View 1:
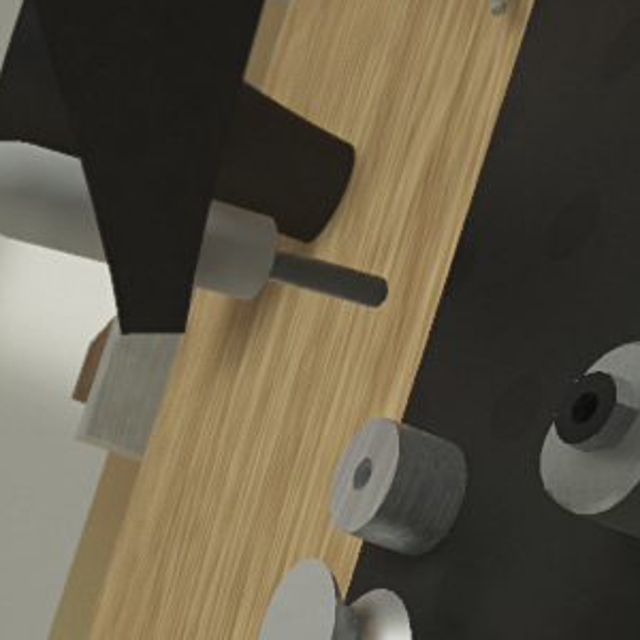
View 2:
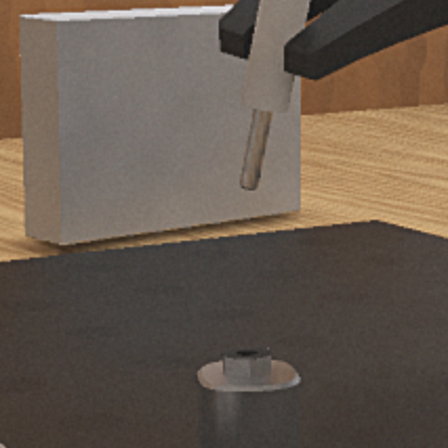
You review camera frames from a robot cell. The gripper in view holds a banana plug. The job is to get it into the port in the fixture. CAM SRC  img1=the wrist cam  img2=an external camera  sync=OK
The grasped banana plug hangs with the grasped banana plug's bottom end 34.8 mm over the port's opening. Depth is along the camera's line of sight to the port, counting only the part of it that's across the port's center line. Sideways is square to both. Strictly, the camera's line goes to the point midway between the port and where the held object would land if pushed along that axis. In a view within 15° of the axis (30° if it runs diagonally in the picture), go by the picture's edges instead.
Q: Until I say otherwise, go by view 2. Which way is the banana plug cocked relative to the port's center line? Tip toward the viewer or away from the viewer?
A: Away
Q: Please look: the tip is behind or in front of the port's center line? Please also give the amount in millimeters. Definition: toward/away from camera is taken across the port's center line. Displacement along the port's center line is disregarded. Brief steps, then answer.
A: View 2: tip at [248, 188], port at [246, 353]
View 1: tip at [381, 293], port at [584, 407]
Let g be the gap along the axis, d the offset away from view 2's camera, and s the offset to the right in view 2
s ≈ 0.5 mm
In view 2 it looks 34.7 mm out along the axis: 0.97 g + 0.24 d = 34.7
In view 1 it looks -3.2 mm across the axis (down is positive): -0.98 d + 0.19 s = -3.2
Solving: g = 34.9 mm, d = 3.4 mm
Final answer: Behind, 3.4 mm
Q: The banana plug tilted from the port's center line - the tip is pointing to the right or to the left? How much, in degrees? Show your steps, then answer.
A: Tip at [248, 188]
30 mm back along its center line: [275, 50]
If it were straight, that would be at [247, 46]
The difference has a component of 27.8 px to the right
At about 4.9 px/mm, that's 27.8 / 4.9 = 5.7 mm
Its back end leans asin(5.7 / 30) = 11° that way, so its tip points to the left
Final answer: Left, 11°
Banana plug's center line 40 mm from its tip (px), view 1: [78, 208]
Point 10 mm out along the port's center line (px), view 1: [525, 383]
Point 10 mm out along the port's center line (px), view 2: [246, 307]
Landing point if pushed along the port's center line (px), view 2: [249, 349]
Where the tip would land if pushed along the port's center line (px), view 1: [602, 388]
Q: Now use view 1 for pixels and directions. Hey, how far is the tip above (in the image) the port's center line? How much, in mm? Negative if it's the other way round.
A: 3.2
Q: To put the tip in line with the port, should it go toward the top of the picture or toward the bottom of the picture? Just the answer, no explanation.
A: Down
